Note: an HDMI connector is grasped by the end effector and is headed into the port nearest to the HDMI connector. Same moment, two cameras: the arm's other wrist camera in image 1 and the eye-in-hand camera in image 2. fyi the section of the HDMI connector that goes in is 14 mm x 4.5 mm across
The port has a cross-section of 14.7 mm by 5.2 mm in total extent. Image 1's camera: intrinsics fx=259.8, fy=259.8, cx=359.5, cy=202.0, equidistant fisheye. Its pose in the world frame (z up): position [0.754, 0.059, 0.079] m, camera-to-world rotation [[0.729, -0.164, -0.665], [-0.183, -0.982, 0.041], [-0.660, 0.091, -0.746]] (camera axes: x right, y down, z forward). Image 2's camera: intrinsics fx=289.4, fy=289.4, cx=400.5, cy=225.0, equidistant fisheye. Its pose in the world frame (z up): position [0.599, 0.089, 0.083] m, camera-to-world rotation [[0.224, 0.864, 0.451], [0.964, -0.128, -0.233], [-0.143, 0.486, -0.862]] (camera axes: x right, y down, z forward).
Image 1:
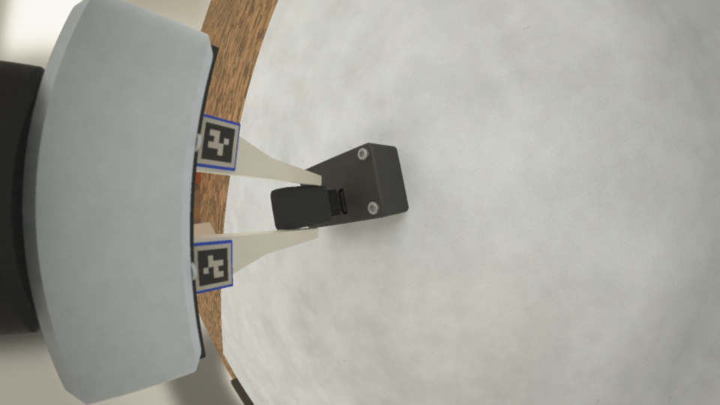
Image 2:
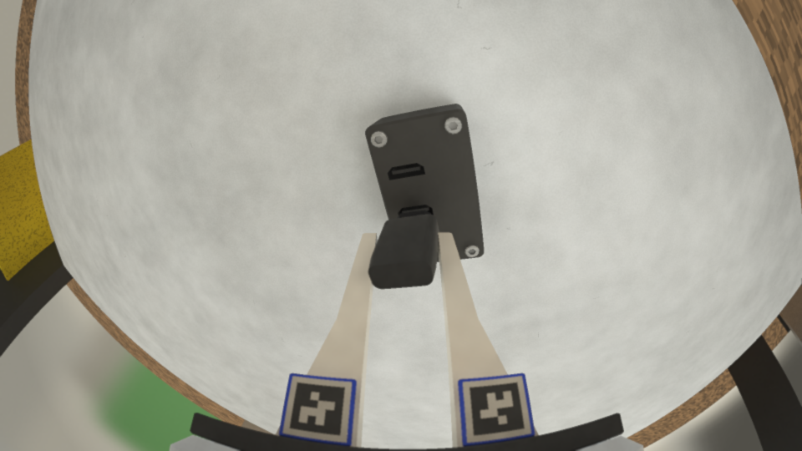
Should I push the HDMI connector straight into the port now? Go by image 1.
Yes. It's lined up and straight, so push it straight in.
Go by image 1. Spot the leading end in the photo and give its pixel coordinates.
(336, 202)
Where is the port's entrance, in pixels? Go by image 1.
(342, 201)
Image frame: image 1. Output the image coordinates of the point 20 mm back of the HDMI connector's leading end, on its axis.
(307, 206)
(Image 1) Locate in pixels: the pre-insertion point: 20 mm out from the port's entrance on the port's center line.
(314, 205)
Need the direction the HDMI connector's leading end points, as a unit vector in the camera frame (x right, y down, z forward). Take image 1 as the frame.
[0.66, -0.09, 0.75]
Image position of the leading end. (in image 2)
(413, 216)
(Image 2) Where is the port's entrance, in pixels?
(415, 211)
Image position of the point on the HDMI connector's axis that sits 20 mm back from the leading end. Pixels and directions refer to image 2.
(407, 243)
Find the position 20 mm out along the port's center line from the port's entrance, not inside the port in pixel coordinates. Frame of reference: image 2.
(409, 237)
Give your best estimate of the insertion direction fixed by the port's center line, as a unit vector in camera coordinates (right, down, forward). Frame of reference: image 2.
[0.14, -0.49, 0.86]
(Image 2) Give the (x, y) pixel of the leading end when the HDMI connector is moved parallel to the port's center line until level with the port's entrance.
(415, 211)
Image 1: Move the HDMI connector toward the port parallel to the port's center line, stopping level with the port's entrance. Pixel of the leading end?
(342, 201)
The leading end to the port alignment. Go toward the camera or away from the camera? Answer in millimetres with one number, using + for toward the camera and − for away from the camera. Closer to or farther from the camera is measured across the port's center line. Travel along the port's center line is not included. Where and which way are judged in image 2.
-0.1
